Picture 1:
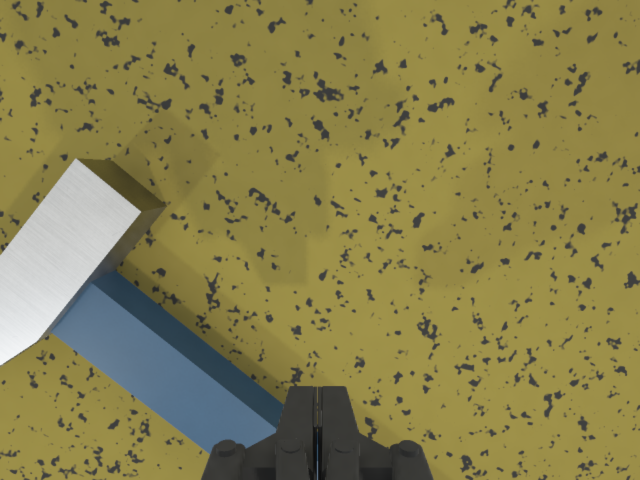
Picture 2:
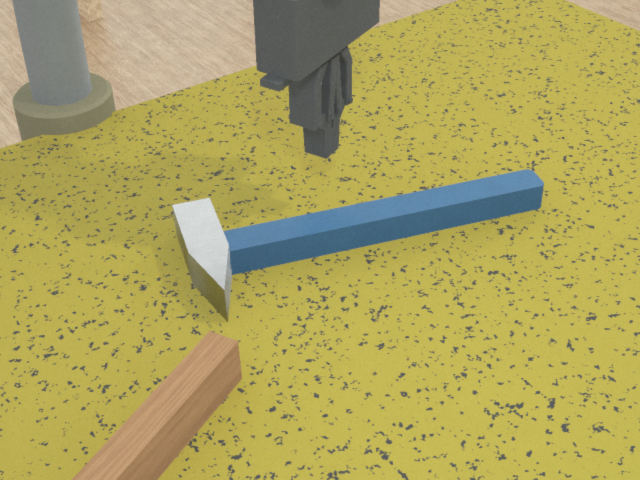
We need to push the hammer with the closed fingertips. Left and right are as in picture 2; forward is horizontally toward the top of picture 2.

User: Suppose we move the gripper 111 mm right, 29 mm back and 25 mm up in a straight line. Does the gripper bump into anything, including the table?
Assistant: No
